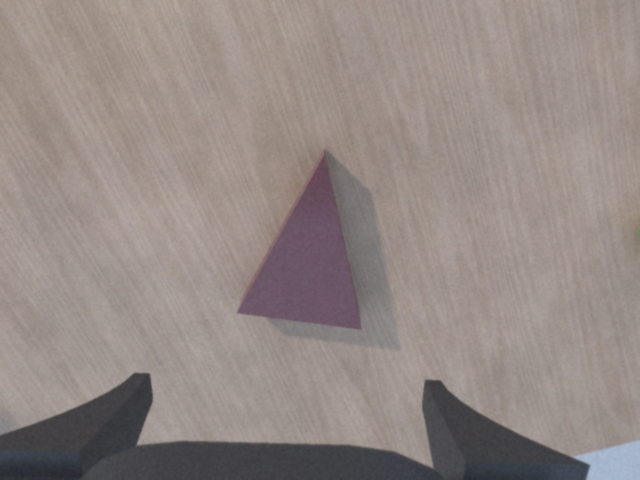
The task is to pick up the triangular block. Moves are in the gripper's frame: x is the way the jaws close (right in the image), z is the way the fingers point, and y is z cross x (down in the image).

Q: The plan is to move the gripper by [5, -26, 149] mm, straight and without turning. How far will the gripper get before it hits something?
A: About 134 mm

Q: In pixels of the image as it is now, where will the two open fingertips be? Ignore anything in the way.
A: [243, 181] and [389, 184]

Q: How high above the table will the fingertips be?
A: -18 mm

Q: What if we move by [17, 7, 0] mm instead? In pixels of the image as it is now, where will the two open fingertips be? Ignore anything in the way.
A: [209, 406] and [476, 413]

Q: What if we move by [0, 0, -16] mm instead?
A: [133, 421] and [433, 429]

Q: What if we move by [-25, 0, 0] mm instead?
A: [71, 384] and [342, 390]

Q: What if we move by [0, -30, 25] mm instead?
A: [167, 264] and [418, 270]

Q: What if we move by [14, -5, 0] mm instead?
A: [194, 374] and [469, 380]

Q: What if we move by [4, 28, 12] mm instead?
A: [182, 428] and [419, 434]

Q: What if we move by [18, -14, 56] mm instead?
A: [237, 269] and [444, 274]
